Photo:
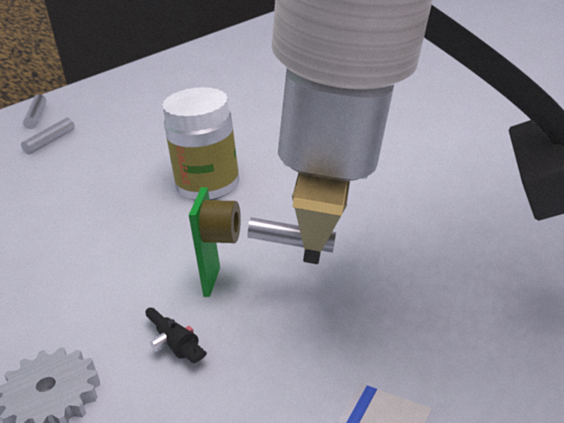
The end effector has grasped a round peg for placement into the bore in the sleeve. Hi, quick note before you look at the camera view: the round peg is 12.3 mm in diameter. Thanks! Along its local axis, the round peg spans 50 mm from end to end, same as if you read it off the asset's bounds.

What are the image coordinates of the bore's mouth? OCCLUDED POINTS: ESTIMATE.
(236, 222)
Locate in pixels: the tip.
(249, 227)
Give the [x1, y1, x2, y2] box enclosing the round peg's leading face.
[247, 217, 251, 237]
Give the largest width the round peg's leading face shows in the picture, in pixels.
21 px
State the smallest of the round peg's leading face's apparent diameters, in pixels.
2 px
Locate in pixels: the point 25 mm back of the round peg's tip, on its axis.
(291, 234)
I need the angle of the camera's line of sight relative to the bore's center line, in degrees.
77 deg
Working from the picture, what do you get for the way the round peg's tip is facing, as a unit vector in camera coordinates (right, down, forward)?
[-0.98, -0.17, 0.07]
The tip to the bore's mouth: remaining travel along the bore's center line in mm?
9.0 mm
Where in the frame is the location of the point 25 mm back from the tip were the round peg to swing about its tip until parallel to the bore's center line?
(291, 228)
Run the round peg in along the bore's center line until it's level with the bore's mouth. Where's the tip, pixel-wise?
(234, 227)
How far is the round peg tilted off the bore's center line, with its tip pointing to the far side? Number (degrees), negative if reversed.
-6
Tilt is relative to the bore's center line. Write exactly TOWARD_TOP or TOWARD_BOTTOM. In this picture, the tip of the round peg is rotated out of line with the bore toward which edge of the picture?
TOWARD_TOP
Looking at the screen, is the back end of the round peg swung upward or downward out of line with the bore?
downward
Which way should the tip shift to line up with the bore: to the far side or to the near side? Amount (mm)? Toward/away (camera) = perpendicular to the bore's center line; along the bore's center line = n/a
Hard to tell from this view: probably between 0.0 mm and 12.0 mm to the far side. I'd look again from closer, or from another side.
